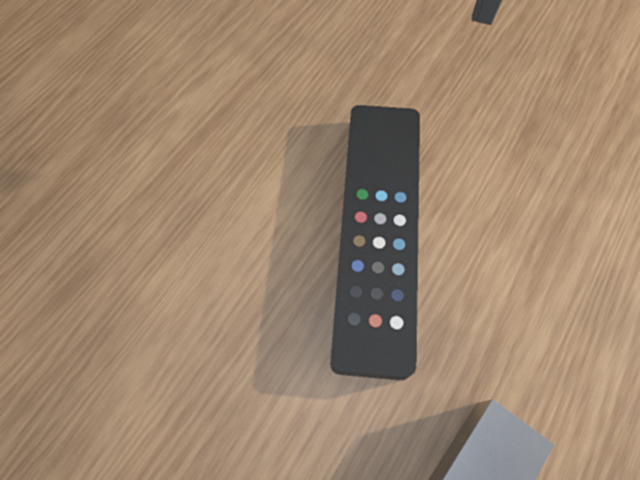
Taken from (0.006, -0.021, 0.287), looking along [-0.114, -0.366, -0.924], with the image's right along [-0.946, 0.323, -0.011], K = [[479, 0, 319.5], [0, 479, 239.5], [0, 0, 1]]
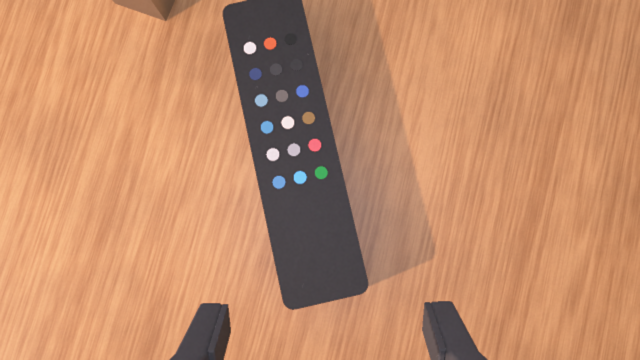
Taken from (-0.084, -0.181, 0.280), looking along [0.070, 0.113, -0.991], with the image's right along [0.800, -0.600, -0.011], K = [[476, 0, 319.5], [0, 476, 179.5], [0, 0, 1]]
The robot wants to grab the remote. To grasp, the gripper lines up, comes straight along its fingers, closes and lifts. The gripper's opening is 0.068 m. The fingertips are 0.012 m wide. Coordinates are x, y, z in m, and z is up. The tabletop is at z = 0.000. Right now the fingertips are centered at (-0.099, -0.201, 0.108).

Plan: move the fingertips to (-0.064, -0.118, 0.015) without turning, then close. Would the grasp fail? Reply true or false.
false
